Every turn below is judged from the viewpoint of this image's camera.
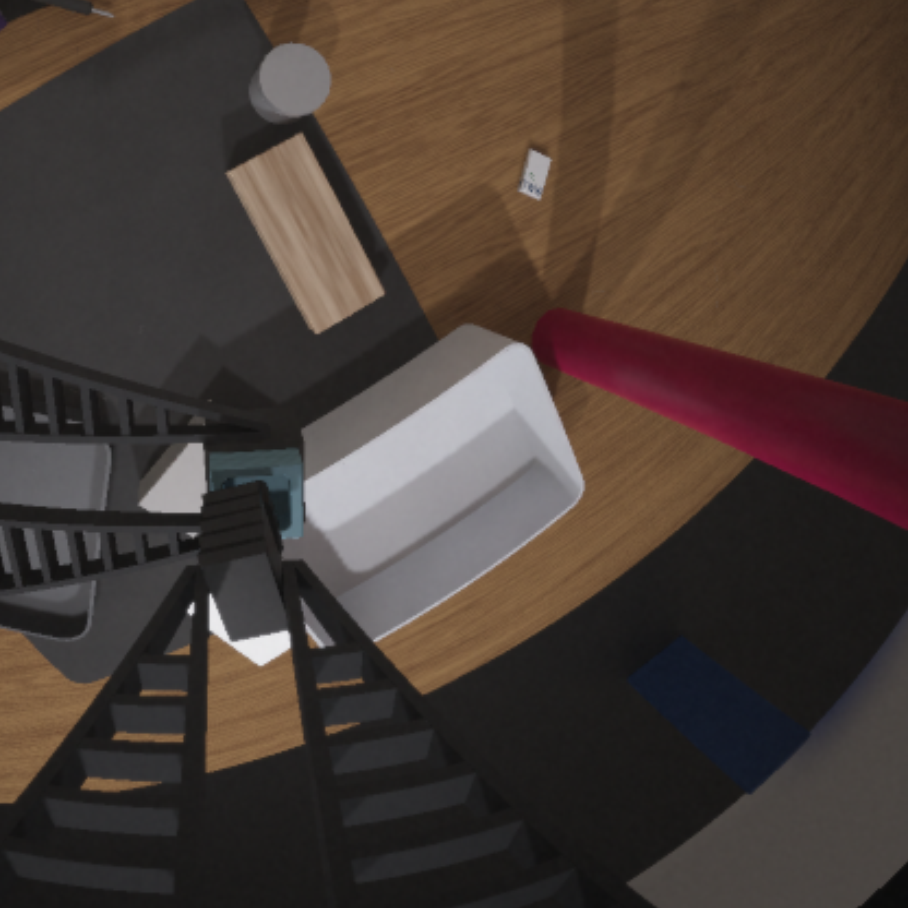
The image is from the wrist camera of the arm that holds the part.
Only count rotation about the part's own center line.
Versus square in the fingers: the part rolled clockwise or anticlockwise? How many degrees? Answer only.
12° anticlockwise
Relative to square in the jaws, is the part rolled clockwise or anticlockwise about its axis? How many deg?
12° anticlockwise
